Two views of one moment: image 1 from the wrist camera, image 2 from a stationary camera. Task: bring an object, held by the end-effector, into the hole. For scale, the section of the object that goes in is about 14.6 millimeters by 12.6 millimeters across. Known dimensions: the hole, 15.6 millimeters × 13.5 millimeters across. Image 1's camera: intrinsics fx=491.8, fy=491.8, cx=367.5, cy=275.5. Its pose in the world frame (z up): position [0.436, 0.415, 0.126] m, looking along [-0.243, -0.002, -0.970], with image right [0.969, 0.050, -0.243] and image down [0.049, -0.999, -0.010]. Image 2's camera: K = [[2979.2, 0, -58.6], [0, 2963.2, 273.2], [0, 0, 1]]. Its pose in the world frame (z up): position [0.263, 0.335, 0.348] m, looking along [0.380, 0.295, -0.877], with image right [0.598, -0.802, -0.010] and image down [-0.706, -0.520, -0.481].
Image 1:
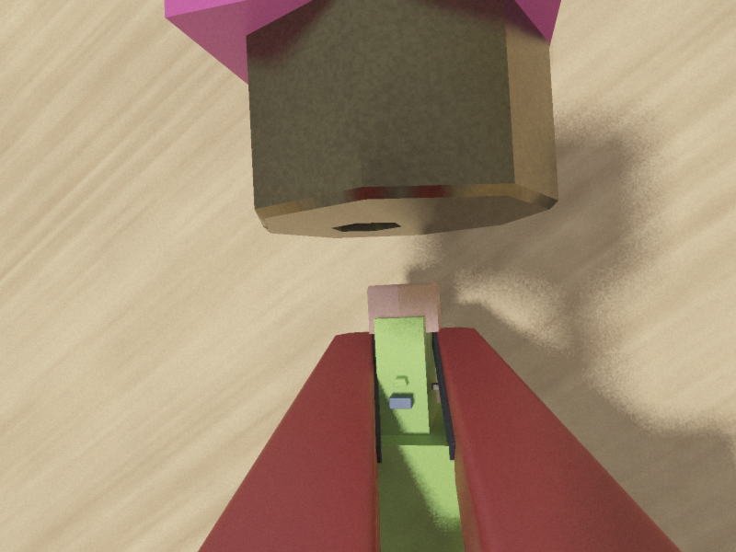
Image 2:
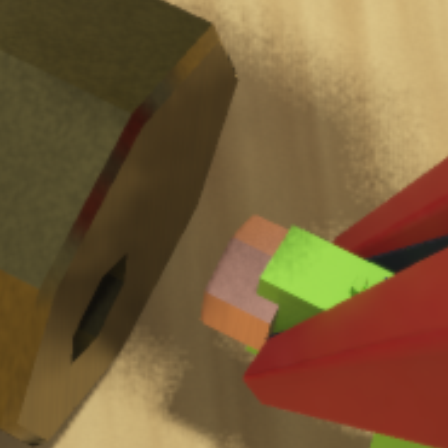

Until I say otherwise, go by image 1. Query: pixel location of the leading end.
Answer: (403, 283)
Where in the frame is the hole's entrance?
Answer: (366, 227)
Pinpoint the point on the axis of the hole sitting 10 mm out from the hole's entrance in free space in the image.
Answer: (369, 275)
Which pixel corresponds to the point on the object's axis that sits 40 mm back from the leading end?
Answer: (415, 498)
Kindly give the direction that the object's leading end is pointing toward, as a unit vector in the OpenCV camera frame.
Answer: [-0.05, -1.00, 0.02]
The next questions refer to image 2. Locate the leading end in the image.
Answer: (225, 267)
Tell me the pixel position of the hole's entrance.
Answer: (99, 308)
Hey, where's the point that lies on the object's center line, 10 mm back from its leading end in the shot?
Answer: (300, 303)
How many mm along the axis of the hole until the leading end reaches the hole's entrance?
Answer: 12.3 mm
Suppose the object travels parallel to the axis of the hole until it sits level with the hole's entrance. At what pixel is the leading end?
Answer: (136, 222)
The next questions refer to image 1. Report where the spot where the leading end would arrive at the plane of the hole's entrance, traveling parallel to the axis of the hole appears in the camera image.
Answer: (400, 218)
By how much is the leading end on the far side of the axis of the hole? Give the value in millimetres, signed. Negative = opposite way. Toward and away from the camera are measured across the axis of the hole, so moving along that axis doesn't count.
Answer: -9.9
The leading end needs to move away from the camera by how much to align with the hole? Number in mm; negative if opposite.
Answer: 9.9
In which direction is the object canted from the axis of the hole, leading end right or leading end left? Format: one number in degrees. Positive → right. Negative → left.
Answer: 0
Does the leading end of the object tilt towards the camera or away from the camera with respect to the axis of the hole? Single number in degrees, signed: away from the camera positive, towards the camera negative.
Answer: 0
